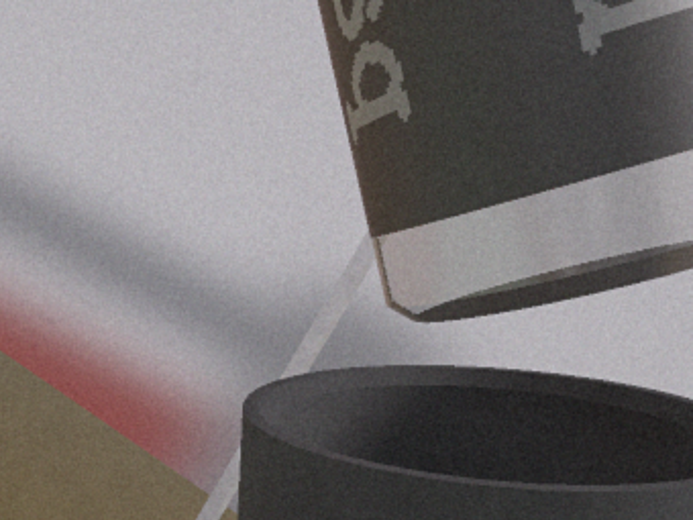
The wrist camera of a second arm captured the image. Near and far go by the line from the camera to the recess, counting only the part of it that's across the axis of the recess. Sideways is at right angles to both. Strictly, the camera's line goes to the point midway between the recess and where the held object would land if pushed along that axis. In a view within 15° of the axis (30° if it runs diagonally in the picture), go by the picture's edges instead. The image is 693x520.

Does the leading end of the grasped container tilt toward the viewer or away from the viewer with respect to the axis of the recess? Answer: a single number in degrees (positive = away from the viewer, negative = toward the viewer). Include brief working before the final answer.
If it were straight, the grasped container would be seen about 84° from end-on
It's seen about 84° from end-on
Its back end leans 84 - 84 = 0°
Answer: 0

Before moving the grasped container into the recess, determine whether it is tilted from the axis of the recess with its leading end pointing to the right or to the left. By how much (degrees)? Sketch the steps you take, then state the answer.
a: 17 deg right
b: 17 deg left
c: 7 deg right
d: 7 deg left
Leading end at (579, 278)
20 mm back along its center line: (537, 56)
If it were straight, that would be at (616, 39)
The difference has a component of 78.0 px to the left
At about 13.17 px/mm, that's 78.0 / 13.17 = 5.9 mm
Its back end leans asin(5.9 / 20) = 17° that way, so its leading end points to the right
Answer: a

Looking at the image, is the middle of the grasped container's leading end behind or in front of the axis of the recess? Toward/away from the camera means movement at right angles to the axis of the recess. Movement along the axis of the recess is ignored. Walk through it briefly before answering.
Leading end at (579, 278), recess at (484, 413)
Gap along the axis ≈ 11.5 mm
Pushed straight in, it lands at (560, 400)
Its miss has a component of 19.5 px away from the viewer
Scale that way ≈ 2.46 px/mm
Offset = 19.5 / 2.46 = 7.9 mm
Answer: behind

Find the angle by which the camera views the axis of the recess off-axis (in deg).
76 deg
